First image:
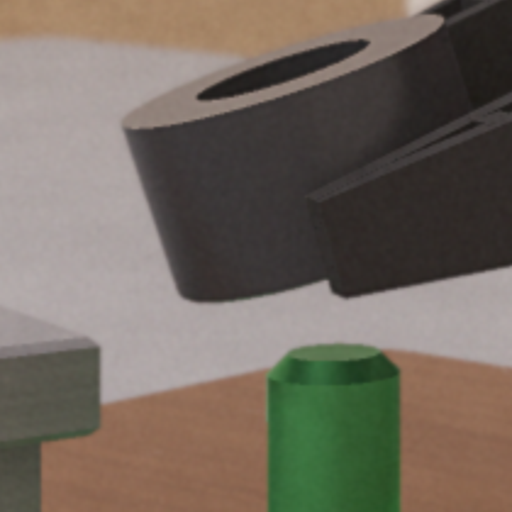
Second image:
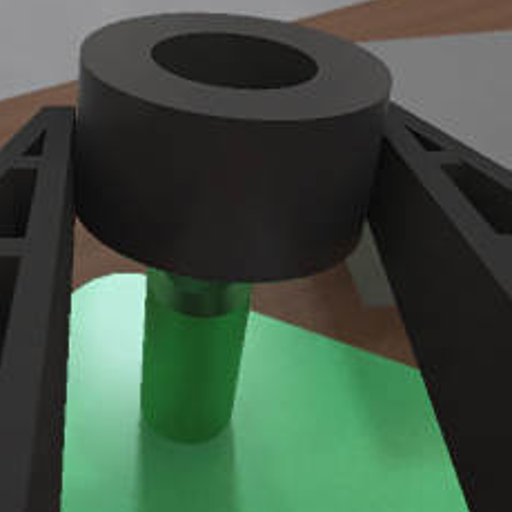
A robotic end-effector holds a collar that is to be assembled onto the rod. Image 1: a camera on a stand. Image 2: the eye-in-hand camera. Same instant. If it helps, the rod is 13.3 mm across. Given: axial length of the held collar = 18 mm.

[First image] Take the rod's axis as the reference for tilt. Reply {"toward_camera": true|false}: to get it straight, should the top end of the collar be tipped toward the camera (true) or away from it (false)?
{"toward_camera": false}
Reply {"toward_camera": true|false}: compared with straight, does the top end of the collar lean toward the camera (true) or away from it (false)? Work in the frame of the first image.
{"toward_camera": true}
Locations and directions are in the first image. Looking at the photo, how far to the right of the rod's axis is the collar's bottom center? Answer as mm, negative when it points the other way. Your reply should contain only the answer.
0.5
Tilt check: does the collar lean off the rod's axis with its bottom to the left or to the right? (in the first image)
right
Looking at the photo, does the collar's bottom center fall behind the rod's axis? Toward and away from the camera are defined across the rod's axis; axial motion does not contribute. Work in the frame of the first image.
yes
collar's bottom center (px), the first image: (339, 239)
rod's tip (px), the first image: (333, 351)
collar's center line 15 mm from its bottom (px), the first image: (292, 98)
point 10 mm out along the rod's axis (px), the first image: (333, 252)
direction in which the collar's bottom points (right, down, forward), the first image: [0.28, 0.95, 0.15]
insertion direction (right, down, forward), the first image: [-0.01, 1.00, 0.04]
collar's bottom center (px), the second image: (215, 207)
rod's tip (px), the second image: (201, 265)
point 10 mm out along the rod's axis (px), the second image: (207, 208)
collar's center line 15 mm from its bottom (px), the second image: (230, 85)
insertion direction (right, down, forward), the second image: [0.02, 0.73, 0.68]
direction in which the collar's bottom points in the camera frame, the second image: [-0.05, 0.90, 0.43]
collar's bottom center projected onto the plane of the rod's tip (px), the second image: (207, 270)
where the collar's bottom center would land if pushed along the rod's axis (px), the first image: (339, 349)
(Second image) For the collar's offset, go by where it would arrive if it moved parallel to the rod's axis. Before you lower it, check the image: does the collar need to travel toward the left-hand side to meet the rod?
Yes
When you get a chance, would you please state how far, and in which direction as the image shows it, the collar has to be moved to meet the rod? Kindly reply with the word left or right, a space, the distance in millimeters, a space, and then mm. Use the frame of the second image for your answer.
left 0.9 mm
